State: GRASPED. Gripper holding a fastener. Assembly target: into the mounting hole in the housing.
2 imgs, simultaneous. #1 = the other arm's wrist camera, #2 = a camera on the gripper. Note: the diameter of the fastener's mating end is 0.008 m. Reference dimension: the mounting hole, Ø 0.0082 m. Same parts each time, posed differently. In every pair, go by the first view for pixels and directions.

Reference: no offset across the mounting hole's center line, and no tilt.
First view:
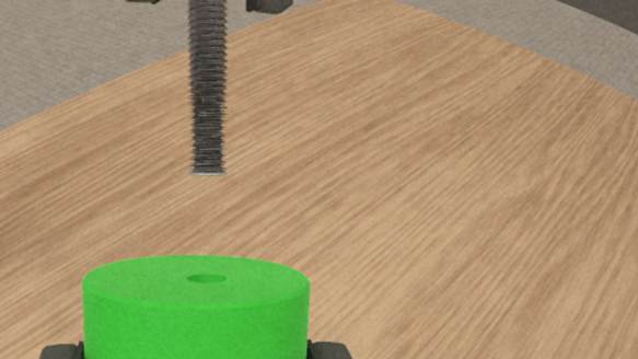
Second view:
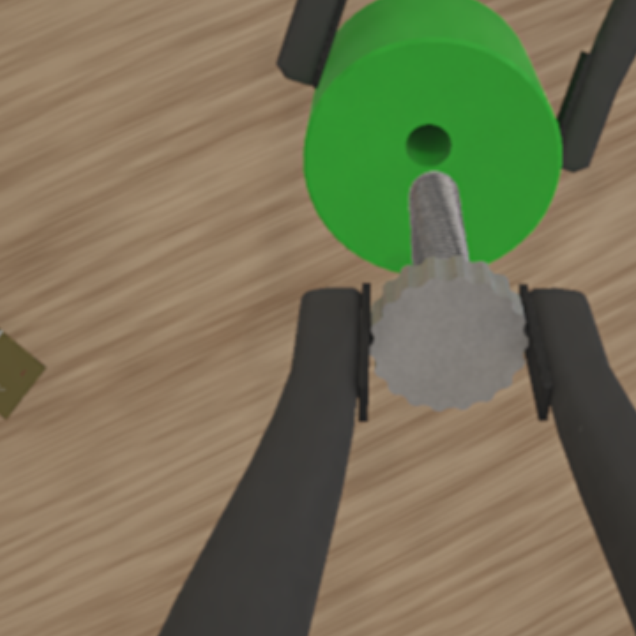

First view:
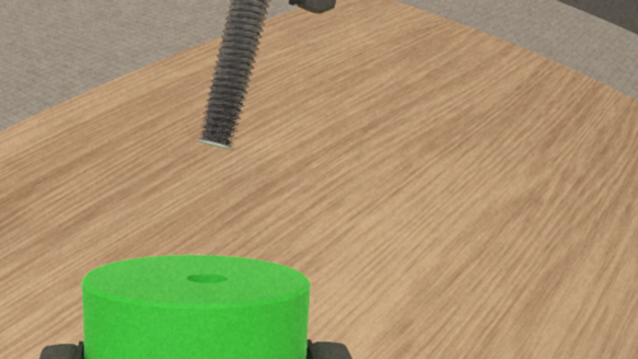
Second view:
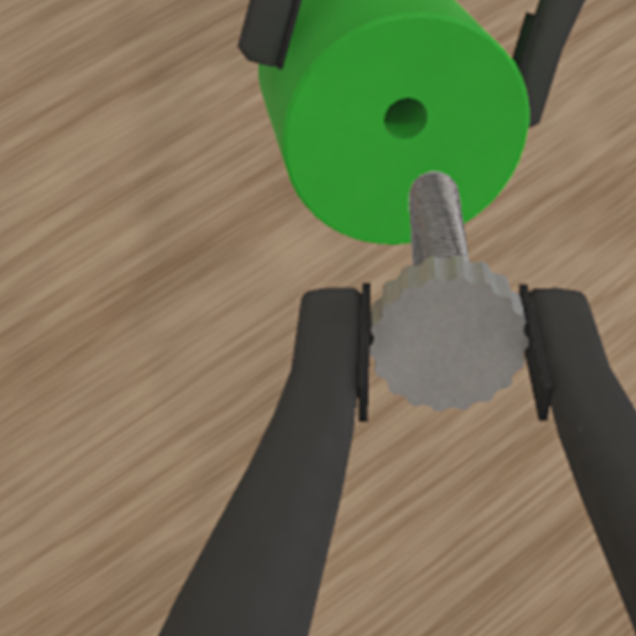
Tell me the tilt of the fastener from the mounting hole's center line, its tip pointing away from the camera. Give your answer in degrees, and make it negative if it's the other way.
-2
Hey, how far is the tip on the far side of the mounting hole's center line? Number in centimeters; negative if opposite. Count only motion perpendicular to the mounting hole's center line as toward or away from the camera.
0.21
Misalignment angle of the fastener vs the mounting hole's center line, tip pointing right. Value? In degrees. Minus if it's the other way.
-14
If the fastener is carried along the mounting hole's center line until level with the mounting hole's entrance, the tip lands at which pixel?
[213, 276]
